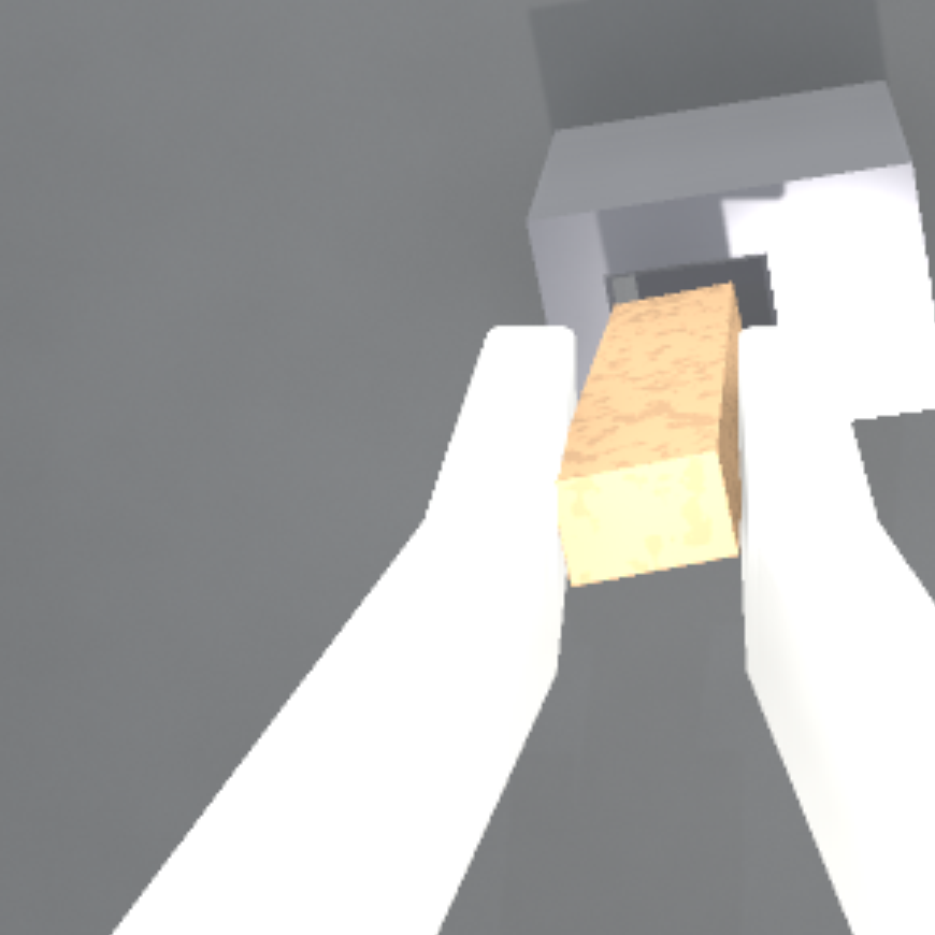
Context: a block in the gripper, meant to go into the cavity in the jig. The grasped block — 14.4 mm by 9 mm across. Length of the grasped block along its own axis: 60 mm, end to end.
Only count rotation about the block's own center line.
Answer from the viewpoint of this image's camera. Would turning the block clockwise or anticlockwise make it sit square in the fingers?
clockwise
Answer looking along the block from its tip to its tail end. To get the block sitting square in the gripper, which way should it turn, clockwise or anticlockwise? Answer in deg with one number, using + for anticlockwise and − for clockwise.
+12
